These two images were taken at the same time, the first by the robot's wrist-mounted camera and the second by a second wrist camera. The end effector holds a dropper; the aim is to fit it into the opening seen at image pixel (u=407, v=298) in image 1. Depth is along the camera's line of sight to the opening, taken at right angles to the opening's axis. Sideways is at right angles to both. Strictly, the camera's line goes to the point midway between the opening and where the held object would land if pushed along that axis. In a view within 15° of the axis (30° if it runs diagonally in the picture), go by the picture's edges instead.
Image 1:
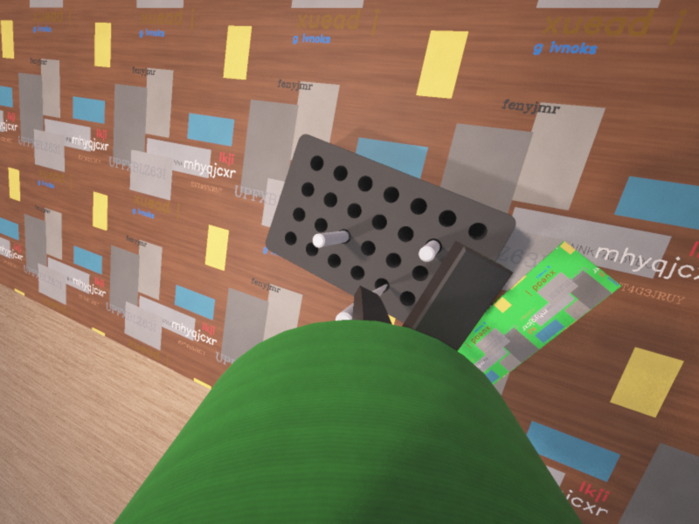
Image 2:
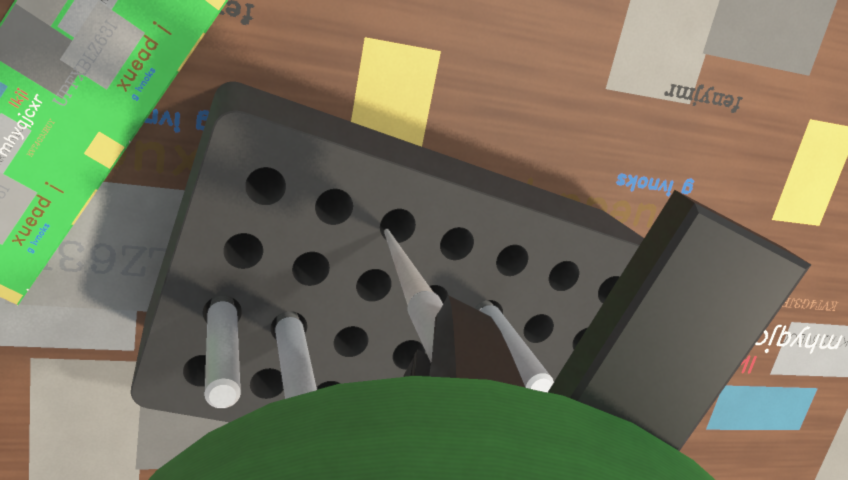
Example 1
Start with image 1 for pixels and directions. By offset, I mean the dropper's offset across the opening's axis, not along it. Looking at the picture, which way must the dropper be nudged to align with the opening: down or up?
Down
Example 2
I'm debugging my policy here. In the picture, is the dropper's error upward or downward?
Upward
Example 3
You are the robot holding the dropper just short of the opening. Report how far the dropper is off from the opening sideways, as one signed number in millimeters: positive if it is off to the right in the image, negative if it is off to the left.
-14.3 mm
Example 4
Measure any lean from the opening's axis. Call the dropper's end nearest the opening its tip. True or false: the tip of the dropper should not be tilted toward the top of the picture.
False
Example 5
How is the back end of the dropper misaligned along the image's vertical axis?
Tilted up
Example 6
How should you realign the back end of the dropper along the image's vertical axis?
Tilt it down
